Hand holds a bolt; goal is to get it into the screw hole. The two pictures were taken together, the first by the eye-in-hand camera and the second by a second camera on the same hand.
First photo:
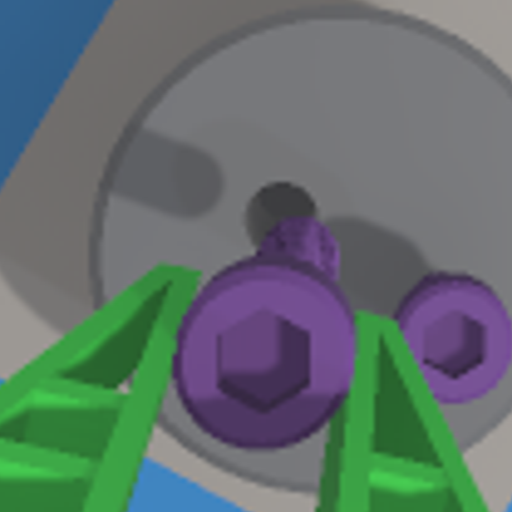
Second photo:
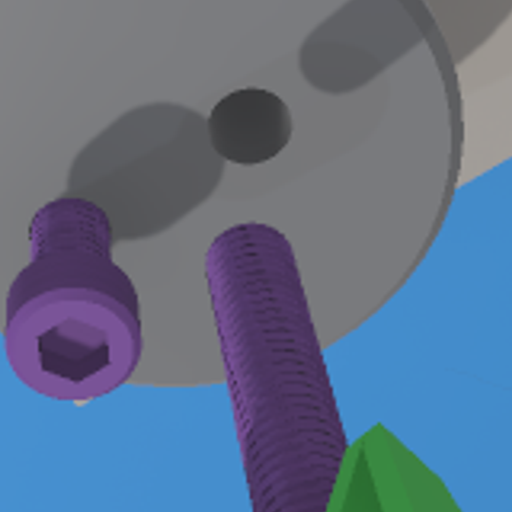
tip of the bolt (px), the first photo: (299, 255)
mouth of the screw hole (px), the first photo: (281, 218)
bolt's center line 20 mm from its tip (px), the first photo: (288, 287)
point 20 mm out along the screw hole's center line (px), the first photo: (273, 243)
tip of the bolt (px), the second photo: (249, 259)
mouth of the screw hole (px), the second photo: (250, 126)
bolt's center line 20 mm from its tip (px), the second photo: (280, 394)
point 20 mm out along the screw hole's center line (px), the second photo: (272, 235)
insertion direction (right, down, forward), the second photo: [-0.27, -0.46, 0.85]
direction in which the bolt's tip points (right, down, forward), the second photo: [-0.29, -0.44, 0.85]
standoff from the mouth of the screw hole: 20.8 mm
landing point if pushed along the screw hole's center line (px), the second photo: (227, 144)
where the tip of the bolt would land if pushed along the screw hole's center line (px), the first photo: (304, 227)
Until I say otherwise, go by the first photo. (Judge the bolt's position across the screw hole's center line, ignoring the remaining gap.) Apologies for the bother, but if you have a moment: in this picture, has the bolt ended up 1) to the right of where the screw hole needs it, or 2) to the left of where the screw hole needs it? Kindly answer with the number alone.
1
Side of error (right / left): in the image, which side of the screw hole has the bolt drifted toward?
Right
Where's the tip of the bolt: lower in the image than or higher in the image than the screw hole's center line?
lower
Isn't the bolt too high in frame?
No
